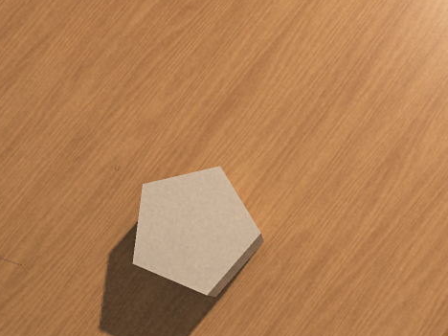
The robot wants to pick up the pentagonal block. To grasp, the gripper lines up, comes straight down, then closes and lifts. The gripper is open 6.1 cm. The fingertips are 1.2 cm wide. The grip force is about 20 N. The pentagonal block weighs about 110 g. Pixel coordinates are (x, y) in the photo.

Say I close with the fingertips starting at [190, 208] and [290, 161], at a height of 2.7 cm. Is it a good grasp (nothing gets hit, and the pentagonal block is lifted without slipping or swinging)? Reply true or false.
false
